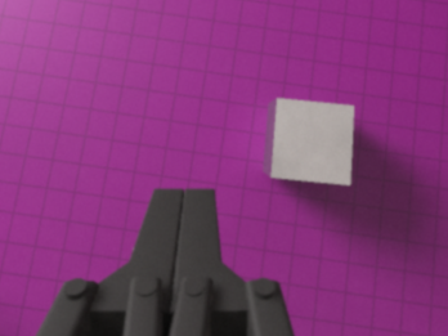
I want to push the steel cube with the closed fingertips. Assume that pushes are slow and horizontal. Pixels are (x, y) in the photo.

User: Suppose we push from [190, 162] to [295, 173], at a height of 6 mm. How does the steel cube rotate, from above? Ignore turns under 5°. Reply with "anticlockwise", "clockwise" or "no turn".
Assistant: anticlockwise
